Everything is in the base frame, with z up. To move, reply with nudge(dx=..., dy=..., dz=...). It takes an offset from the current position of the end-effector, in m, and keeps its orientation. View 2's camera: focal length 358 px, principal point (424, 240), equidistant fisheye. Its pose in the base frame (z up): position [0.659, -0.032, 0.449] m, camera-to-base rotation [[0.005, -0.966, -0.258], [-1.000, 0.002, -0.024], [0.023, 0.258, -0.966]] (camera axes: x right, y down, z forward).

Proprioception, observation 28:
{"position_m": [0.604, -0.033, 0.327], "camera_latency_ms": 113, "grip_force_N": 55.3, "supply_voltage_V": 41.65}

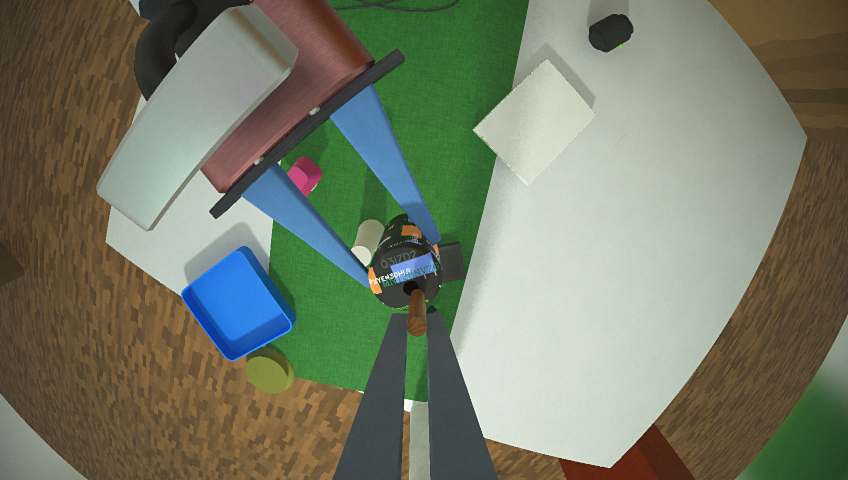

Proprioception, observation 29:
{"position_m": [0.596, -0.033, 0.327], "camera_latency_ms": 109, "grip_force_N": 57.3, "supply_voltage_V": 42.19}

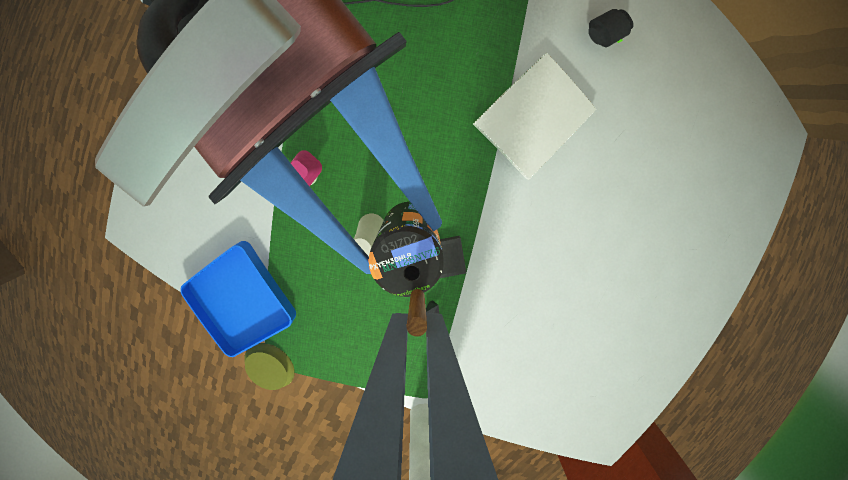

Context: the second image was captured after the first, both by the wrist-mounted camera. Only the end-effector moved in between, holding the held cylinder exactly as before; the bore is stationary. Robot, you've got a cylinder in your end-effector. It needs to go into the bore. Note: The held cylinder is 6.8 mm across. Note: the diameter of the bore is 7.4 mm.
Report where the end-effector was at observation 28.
[0.604, -0.033, 0.327]
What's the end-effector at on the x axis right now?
0.596 m
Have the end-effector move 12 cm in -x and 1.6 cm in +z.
nudge(dx=-0.120, dy=0.000, dz=0.016)
